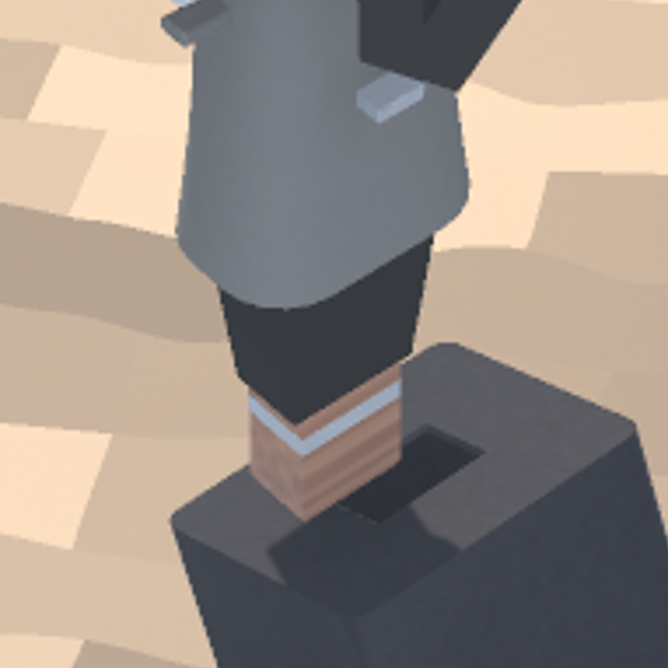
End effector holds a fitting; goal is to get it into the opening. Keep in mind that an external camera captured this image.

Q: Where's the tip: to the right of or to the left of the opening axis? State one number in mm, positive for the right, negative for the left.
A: -3.6
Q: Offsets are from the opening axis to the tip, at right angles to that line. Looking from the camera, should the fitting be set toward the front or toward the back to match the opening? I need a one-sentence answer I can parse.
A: It should be set toward the back.
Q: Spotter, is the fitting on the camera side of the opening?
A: Yes
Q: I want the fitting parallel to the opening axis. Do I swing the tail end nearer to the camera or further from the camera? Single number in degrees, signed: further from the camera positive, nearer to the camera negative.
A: +18
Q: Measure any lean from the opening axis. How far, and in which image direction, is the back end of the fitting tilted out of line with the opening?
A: 12° to the right
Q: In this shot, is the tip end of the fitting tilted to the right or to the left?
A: It's tilted to the left.
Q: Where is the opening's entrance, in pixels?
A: (401, 473)
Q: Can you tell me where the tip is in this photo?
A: (325, 470)
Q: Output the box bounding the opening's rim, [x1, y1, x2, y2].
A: [323, 427, 480, 520]
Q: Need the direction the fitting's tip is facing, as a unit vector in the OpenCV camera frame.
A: [-0.03, 0.77, 0.64]
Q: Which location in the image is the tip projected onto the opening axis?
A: (388, 431)
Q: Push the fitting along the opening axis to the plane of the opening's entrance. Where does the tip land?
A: (338, 512)
